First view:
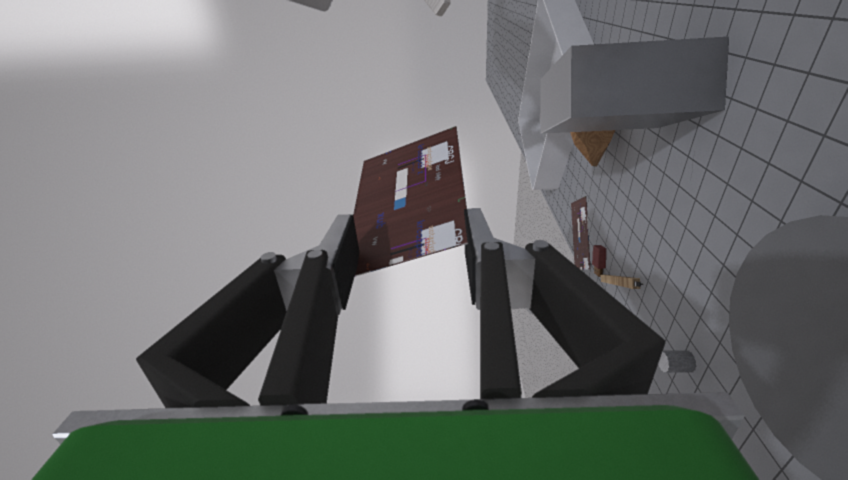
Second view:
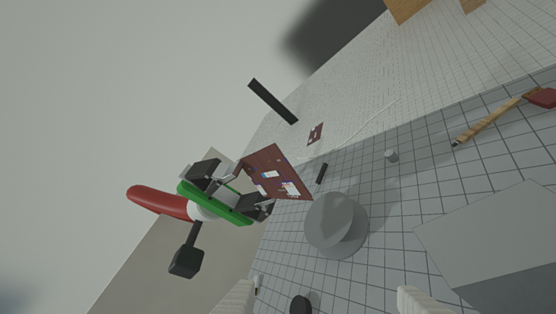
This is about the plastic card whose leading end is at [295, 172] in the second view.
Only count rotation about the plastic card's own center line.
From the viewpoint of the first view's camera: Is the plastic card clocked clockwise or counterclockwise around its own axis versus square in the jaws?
Counterclockwise
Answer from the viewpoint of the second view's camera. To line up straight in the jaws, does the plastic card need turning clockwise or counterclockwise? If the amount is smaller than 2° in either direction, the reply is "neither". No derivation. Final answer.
Counterclockwise
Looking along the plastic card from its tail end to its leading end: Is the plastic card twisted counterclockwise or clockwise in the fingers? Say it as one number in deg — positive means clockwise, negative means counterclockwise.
-19
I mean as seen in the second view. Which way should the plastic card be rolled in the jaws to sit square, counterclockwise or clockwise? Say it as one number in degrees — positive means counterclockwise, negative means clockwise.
19
